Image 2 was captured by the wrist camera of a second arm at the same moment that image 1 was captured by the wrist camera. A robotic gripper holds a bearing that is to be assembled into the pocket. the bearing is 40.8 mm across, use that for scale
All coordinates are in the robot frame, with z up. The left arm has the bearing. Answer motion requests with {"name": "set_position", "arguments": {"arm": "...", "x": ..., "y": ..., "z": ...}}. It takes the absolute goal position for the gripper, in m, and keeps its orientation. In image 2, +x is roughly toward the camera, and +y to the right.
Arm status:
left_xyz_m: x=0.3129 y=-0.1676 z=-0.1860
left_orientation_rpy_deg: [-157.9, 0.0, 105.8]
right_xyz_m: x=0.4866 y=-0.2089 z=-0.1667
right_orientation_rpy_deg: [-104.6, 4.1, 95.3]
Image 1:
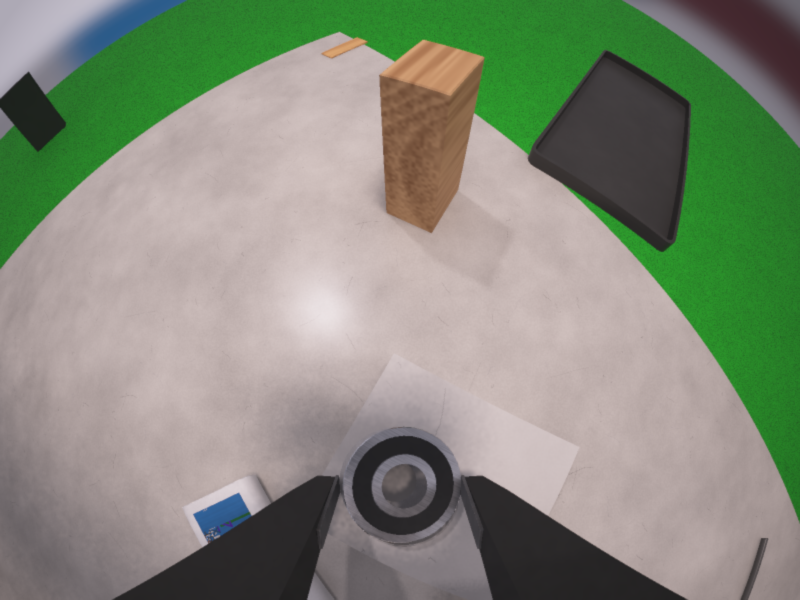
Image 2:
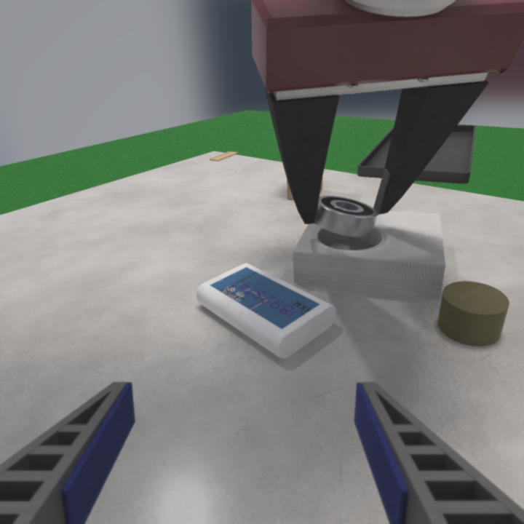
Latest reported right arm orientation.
[-104.6, 4.1, 95.3]
